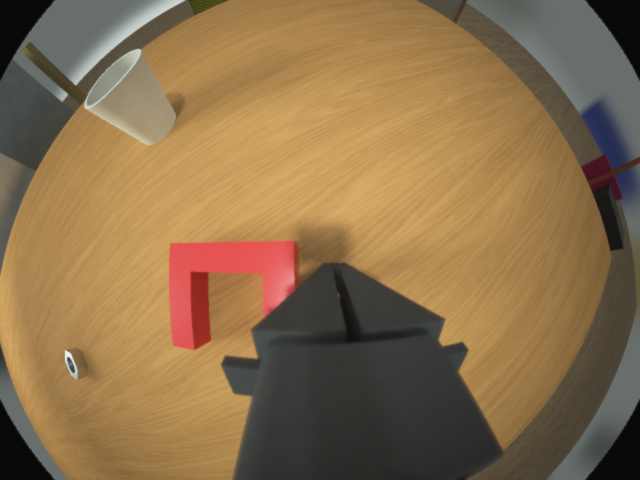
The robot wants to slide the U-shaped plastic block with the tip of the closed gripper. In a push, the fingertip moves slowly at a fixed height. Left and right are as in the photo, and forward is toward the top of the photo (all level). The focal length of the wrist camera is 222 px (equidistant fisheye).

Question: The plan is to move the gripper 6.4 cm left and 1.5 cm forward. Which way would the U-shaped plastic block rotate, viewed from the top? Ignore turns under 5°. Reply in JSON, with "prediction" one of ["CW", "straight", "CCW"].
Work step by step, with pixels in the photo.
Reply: The push goes from (334, 271) to (246, 250).
In the photo, it goes mostly left.
The center of mass is at (231, 288).
The push's line passes above the center of mass.
Pushing left, above the center of mass, turns it counterclockwise.
Answer: {"prediction": "CCW"}

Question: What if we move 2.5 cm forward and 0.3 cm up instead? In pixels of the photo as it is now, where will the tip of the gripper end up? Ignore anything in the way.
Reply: (334, 236)
